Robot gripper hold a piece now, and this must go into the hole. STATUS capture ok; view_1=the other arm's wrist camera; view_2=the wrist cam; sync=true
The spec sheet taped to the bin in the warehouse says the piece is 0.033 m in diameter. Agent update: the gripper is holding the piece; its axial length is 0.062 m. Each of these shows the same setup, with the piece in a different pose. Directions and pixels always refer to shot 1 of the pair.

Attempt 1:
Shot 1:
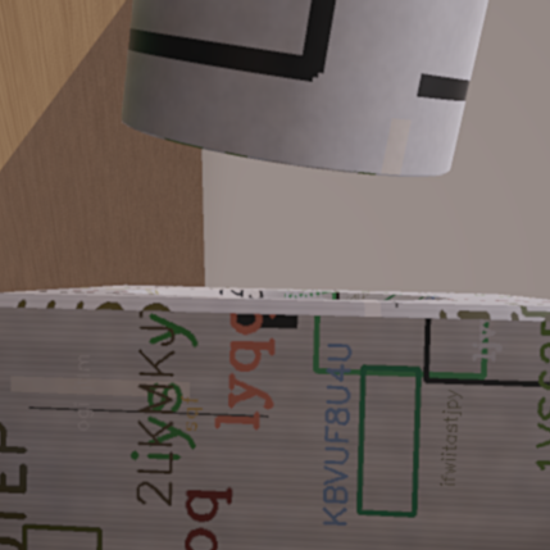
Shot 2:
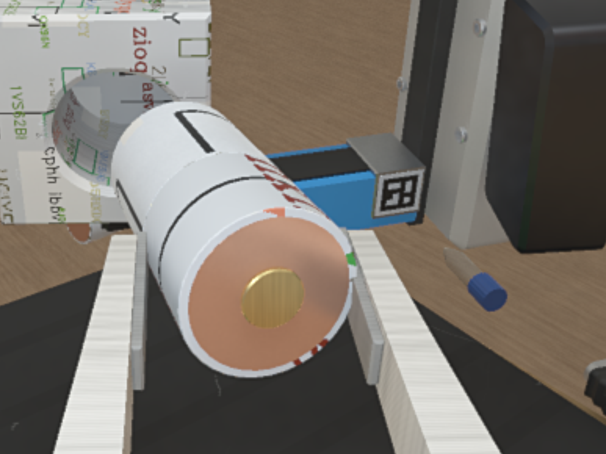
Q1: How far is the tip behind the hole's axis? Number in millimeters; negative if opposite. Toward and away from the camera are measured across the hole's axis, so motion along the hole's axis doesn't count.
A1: -15
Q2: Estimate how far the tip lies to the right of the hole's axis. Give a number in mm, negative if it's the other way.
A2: -1
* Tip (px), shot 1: (284, 144)
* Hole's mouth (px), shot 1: (285, 294)
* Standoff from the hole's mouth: 15 mm

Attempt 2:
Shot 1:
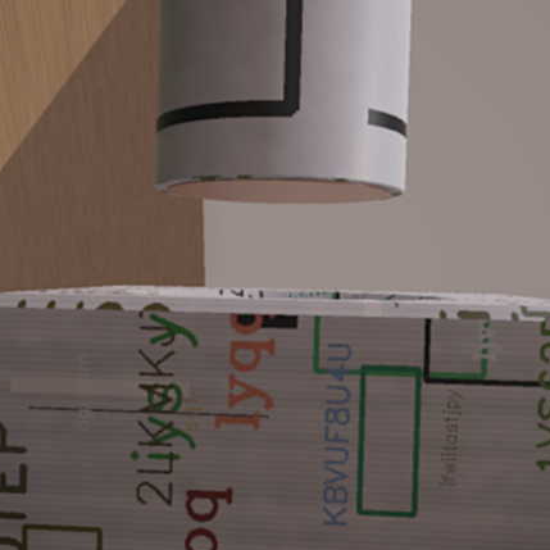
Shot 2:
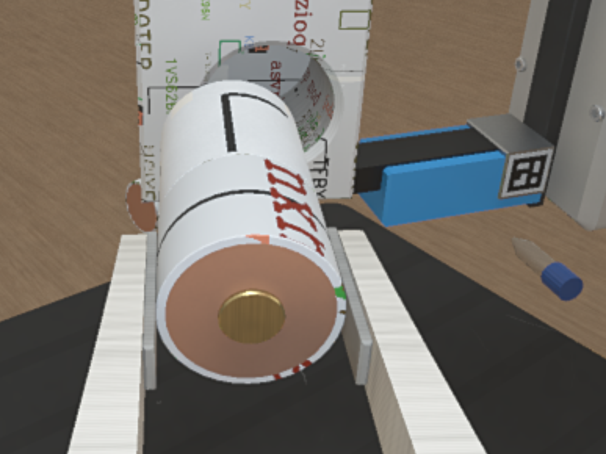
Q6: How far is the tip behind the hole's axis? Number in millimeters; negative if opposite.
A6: 11
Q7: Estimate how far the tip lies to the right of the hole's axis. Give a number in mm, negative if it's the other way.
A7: -1
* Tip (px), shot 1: (278, 193)
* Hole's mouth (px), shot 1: (285, 294)
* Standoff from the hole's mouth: 13 mm
